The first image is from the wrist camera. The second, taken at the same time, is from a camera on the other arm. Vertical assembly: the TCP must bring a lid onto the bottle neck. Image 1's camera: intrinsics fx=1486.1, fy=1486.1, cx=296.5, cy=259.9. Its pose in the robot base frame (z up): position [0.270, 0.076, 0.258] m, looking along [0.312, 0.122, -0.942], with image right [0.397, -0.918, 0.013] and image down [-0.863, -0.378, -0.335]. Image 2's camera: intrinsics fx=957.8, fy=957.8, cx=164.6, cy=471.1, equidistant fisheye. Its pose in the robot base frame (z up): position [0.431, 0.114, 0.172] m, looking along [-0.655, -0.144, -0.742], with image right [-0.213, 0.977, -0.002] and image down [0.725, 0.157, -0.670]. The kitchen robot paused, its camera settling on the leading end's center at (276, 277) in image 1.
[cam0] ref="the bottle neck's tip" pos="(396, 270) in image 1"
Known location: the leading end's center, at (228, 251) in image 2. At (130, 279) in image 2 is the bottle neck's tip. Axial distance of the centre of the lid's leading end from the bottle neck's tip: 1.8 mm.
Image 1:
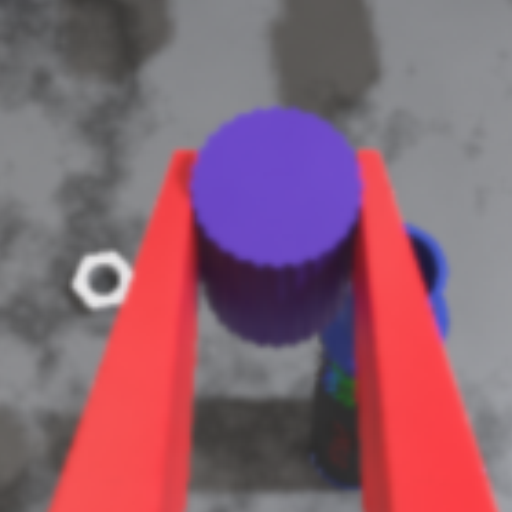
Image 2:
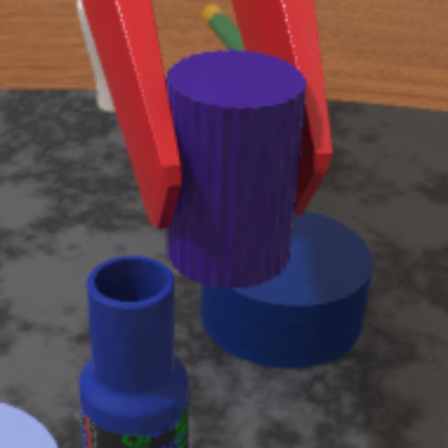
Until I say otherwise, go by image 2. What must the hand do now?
Shift the lid 13.4 mm left and 4.5 mm to the near side. Then push it straight on.
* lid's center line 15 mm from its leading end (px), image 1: (276, 229)
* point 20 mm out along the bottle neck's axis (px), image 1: (410, 207)
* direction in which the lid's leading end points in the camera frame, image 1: [-0.02, 0.35, 0.94]
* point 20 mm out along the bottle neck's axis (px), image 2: (126, 152)
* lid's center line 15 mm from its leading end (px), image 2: (232, 158)
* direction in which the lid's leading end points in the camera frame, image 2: [0.00, 0.66, 0.75]
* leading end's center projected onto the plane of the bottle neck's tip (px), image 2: (227, 261)
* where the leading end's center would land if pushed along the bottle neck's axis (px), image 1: (276, 282)
